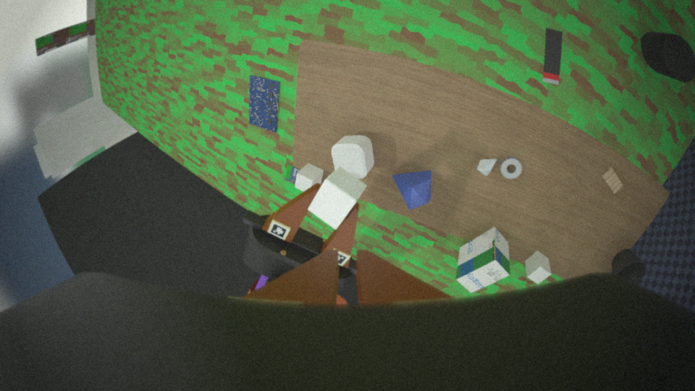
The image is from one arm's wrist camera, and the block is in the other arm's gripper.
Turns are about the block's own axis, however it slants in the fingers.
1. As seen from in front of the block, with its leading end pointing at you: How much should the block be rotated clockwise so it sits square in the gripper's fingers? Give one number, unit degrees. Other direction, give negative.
-15
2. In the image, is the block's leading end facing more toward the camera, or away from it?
Toward
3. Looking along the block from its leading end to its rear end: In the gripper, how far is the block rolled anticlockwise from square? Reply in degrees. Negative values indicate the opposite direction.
-15
